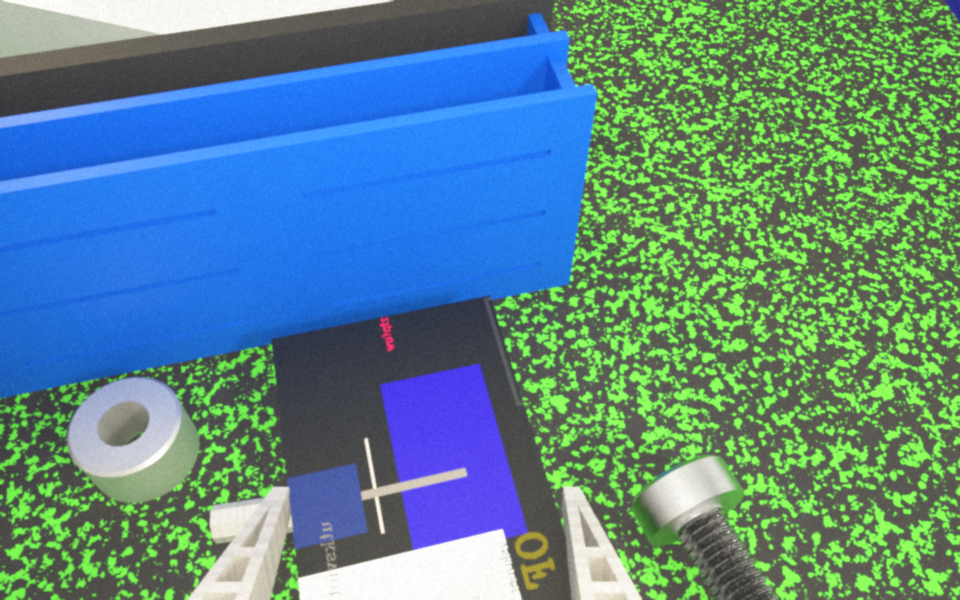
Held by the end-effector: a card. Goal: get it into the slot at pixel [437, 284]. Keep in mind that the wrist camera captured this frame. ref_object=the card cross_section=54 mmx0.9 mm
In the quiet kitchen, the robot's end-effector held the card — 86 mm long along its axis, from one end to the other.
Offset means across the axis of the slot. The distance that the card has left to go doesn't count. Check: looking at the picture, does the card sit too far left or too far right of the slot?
Too far left
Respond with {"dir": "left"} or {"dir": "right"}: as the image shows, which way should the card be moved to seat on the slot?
{"dir": "right"}
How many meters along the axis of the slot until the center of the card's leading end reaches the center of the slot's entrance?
0.0092 m
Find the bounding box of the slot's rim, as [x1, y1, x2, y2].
[332, 262, 538, 307]
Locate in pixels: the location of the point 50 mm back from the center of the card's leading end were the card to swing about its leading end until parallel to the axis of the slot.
[423, 508]
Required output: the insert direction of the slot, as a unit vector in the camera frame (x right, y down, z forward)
[-0.24, -0.79, 0.57]
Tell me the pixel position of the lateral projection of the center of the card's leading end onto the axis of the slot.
[444, 313]
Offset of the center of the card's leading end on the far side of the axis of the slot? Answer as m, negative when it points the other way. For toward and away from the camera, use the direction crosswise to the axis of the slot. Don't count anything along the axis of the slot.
-0.0045
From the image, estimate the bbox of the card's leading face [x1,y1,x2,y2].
[276, 295, 484, 339]
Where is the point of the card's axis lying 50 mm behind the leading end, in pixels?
[423, 508]
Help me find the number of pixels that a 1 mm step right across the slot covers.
3.9
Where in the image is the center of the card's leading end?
[382, 317]
